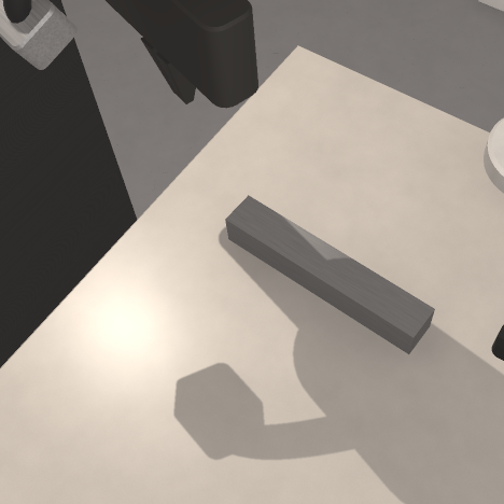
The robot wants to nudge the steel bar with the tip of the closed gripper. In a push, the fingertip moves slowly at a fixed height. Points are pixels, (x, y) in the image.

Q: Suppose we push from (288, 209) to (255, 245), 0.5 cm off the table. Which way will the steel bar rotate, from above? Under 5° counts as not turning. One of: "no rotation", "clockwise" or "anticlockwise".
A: anticlockwise
